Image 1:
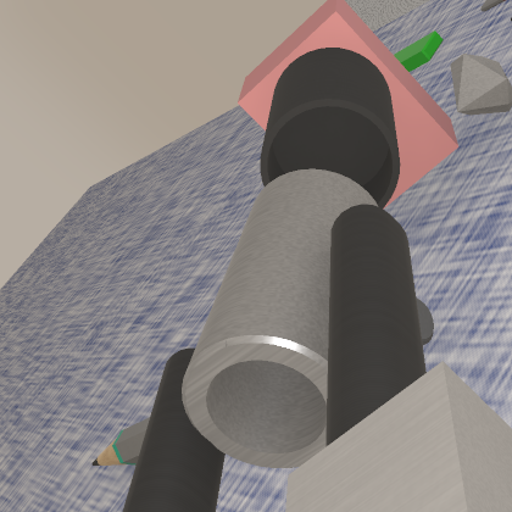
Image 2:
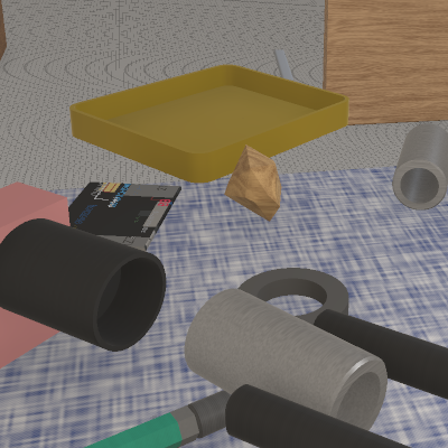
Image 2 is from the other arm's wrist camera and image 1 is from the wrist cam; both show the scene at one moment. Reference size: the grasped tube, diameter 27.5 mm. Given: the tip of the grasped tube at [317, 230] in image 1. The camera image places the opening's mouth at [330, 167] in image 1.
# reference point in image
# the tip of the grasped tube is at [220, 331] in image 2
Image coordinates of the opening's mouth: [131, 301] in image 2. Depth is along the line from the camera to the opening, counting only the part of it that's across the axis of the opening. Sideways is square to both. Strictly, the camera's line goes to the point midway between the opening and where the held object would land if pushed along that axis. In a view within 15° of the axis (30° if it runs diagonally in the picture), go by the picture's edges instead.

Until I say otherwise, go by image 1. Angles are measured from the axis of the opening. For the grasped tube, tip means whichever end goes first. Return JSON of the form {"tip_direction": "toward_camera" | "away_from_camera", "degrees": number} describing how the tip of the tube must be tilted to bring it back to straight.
{"tip_direction": "away_from_camera", "degrees": 7}

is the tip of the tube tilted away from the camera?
no

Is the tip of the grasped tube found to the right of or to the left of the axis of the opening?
left

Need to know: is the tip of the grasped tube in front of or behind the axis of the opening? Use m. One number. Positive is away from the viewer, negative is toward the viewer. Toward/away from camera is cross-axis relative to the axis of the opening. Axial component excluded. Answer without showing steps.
-0.0004
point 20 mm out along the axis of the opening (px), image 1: [328, 201]
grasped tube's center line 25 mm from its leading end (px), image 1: [296, 302]
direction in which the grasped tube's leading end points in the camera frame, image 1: [0.13, -0.57, 0.81]
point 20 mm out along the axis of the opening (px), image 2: [181, 319]
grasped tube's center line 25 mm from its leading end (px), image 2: [280, 364]
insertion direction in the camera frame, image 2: [-0.90, -0.21, 0.38]
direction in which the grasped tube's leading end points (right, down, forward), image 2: [-0.82, -0.26, 0.52]
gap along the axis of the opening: 0.0360 m
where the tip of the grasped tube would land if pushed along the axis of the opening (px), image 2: [128, 298]
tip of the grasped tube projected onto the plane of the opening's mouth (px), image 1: [320, 164]
